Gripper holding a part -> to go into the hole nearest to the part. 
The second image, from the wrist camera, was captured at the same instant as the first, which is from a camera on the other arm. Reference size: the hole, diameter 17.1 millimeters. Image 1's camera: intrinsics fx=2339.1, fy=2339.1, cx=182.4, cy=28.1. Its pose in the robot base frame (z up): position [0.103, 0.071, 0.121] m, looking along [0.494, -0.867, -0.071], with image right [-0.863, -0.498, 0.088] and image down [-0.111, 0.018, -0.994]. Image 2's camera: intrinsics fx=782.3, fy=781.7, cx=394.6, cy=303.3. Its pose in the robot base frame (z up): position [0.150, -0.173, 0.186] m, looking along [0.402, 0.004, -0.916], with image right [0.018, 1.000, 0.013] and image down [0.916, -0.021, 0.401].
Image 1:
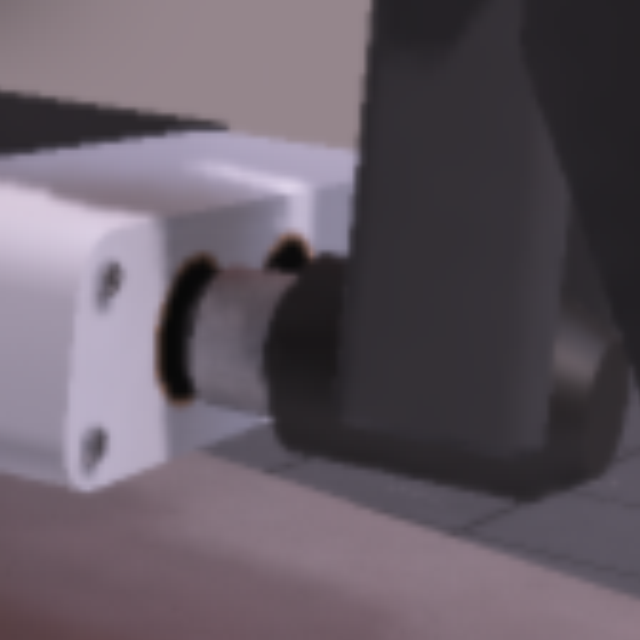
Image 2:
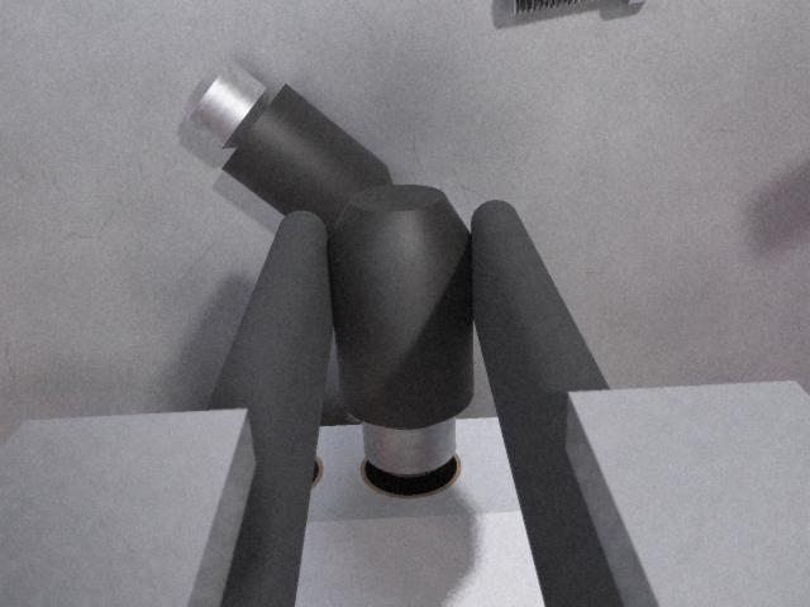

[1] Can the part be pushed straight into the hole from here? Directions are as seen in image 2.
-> Yes. It's lined up and straight, so push it straight in.
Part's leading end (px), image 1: (206, 331)
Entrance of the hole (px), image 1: (191, 329)
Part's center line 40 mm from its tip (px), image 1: (525, 393)
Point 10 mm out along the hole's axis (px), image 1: (266, 344)
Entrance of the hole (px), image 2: (410, 466)
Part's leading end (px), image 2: (410, 457)
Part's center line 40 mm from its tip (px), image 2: (399, 253)
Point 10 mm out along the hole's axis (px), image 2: (408, 420)
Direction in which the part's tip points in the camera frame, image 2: [0.05, 0.91, 0.40]
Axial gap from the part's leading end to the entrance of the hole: 2.0 mm
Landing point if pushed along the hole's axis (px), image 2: (411, 466)
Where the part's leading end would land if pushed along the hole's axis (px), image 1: (191, 329)
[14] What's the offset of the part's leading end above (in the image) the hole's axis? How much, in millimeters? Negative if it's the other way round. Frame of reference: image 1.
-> 0.0
